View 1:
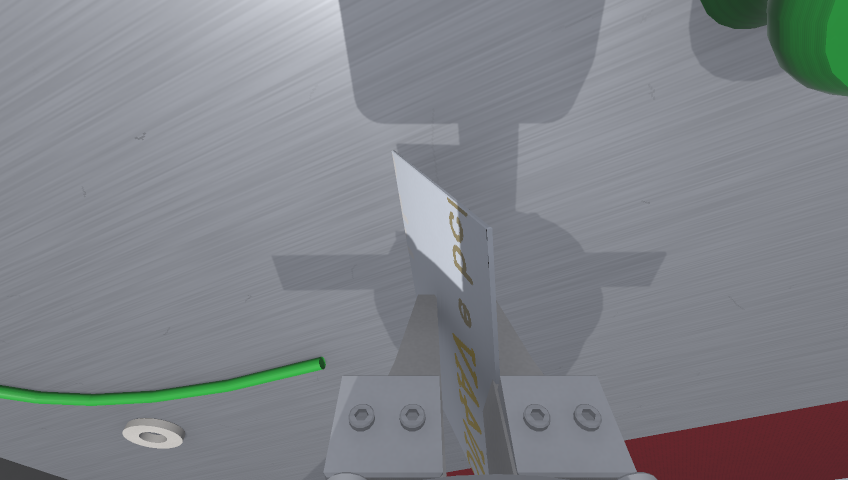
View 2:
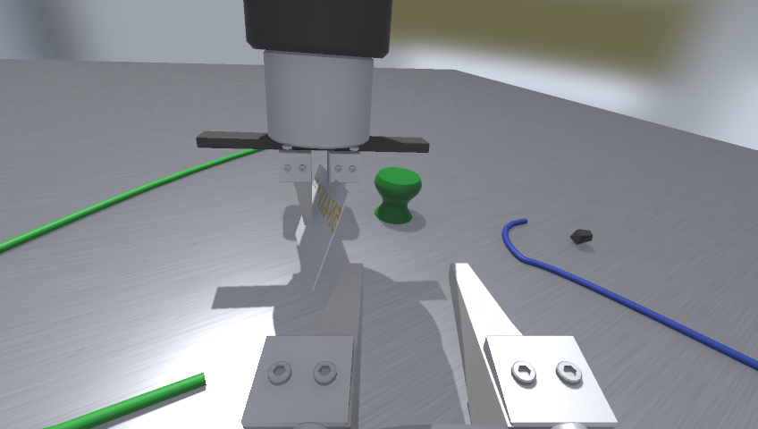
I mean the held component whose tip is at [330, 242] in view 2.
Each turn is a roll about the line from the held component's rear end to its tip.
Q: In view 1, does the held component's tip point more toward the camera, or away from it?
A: away

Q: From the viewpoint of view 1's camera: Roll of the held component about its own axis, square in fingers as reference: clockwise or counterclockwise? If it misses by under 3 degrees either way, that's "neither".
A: counterclockwise
